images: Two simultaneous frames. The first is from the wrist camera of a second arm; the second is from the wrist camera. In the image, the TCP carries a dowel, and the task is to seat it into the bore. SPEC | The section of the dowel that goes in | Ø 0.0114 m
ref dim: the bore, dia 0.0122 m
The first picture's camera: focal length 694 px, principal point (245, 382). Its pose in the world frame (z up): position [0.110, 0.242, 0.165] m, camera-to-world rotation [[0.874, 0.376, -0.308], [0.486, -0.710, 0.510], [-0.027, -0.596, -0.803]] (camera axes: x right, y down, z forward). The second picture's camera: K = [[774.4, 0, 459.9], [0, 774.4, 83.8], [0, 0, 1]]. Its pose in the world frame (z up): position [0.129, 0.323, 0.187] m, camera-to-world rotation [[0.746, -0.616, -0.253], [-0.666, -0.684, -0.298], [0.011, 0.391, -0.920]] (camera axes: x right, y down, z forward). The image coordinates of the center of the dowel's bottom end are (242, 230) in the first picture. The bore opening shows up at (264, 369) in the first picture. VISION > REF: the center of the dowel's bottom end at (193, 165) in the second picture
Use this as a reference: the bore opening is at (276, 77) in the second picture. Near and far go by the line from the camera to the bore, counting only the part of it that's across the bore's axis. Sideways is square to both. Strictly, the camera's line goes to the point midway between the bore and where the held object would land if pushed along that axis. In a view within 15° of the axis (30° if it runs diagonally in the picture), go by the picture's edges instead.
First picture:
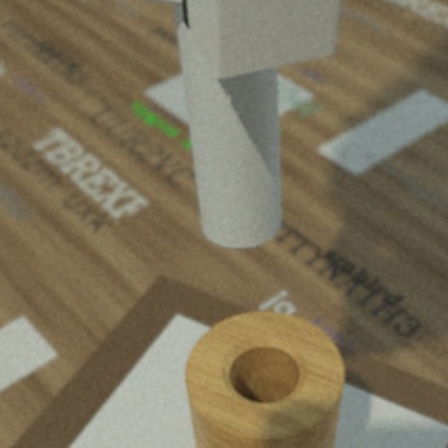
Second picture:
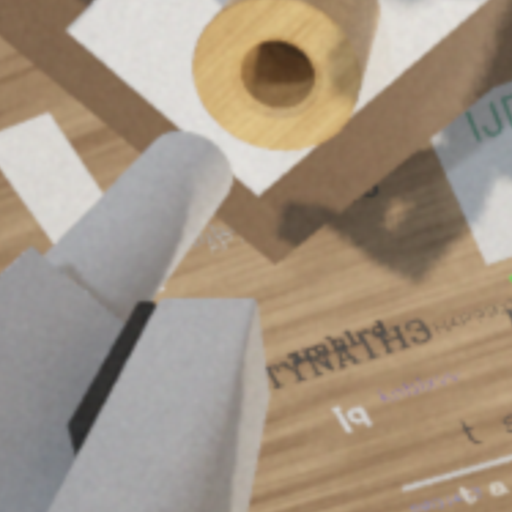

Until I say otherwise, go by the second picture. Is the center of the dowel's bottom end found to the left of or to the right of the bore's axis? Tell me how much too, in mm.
left, 3.8 mm
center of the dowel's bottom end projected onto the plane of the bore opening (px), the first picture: (246, 348)
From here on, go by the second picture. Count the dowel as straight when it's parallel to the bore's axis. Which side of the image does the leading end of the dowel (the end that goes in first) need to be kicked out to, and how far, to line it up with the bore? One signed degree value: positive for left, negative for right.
5°
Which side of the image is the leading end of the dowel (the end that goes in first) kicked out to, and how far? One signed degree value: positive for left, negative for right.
-5°
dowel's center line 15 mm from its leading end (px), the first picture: (234, 132)
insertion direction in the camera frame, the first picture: [0.03, 0.60, 0.80]
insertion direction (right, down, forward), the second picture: [-0.01, -0.39, 0.92]
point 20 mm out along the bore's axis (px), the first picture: (263, 286)
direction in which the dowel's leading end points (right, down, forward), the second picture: [0.09, -0.39, 0.92]
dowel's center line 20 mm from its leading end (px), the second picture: (118, 255)
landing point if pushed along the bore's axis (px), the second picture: (243, 85)
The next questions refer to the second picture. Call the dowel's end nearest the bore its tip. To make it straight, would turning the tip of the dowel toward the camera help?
No
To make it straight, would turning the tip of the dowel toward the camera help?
No
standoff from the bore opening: 26.6 mm
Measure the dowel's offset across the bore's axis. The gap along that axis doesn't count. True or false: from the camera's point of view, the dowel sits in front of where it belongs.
False
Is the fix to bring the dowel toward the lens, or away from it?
Toward the lens, 4.0 mm.
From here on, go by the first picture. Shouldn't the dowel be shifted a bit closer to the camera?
Yes
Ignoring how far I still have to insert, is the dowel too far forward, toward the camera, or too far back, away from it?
It's too far back.
